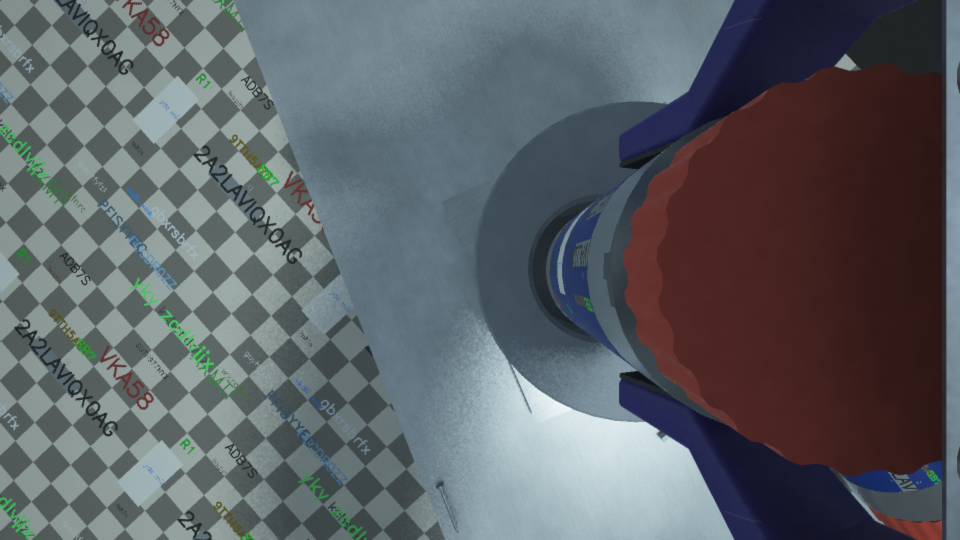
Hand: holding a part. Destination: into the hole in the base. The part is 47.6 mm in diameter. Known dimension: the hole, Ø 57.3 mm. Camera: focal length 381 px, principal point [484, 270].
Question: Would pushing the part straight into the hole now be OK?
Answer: Yes. It's lined up and straight, so push it straight in.
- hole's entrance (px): [603, 268]
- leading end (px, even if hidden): [608, 270]
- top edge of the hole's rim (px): [603, 198]
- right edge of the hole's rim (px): [674, 268]
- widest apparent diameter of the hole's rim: 142 px
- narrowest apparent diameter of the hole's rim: 139 px
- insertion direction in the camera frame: [0.05, 0.00, 1.00]
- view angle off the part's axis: 15°
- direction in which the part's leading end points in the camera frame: [0.05, 0.00, 1.00]

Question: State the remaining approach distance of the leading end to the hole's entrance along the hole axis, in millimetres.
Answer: Can't tell exactly when looking along the axis: about 2 to 20 mm. A look from the side would help.
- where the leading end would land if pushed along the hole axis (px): [600, 270]
